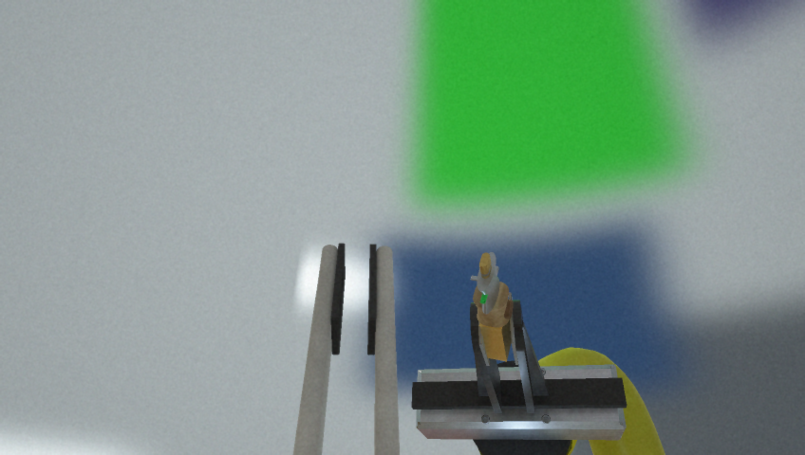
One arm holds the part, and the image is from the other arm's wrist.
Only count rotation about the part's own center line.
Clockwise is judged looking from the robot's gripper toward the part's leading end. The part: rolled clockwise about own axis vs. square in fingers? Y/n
no
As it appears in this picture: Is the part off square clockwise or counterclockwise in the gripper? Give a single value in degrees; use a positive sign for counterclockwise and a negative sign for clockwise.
-14
